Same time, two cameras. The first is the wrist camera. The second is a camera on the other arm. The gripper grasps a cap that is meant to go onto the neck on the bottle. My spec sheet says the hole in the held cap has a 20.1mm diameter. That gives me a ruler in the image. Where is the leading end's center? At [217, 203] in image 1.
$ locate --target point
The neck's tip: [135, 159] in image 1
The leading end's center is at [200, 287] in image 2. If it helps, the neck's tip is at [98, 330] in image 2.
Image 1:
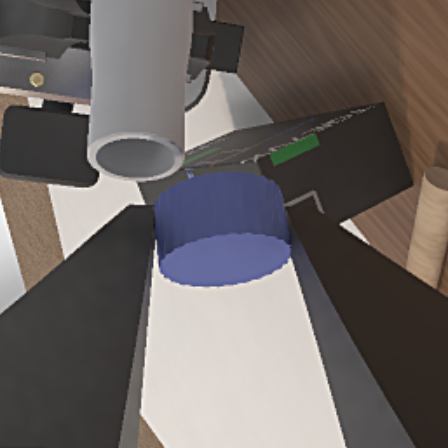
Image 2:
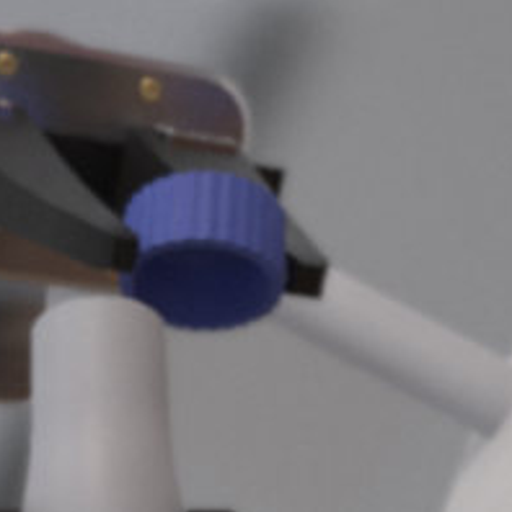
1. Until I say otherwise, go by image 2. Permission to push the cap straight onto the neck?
Not yet. Swing the cap's tail end 6° left and 2° towards the camera, pivoting on its leading end. Move the cap 14.8 mm left and 4.6 mm towards the camera. Then guide it straight on.
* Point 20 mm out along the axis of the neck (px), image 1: [132, 255]
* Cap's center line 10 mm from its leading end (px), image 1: [224, 252]
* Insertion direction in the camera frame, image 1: [0.00, -0.87, 0.50]
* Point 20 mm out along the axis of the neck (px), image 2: [96, 214]
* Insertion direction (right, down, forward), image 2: [0.00, 0.90, -0.44]
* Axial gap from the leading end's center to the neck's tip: 9.1 mm
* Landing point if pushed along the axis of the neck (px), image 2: [204, 341]
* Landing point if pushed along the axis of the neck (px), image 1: [216, 161]
